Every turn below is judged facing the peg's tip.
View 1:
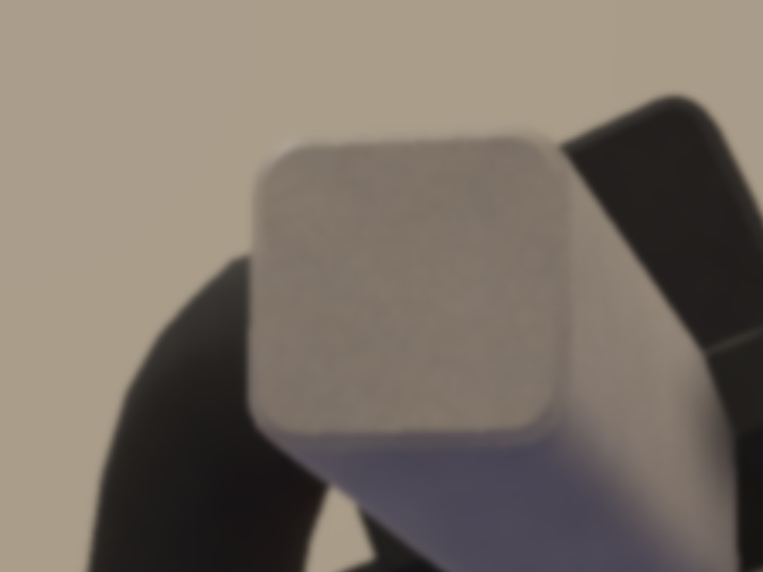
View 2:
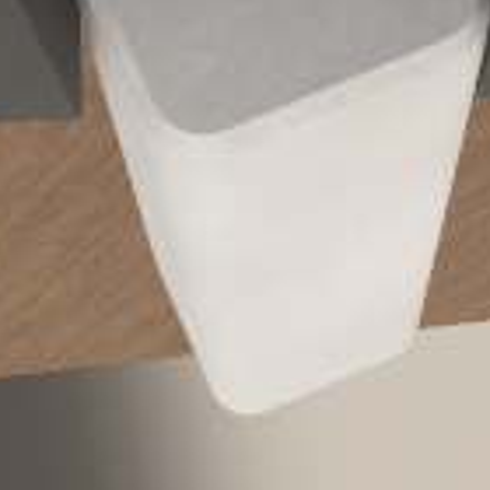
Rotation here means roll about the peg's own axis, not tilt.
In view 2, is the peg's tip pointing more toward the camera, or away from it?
away
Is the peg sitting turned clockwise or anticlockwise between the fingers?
clockwise
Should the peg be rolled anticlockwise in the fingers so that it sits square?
yes
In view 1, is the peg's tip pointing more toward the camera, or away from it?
toward
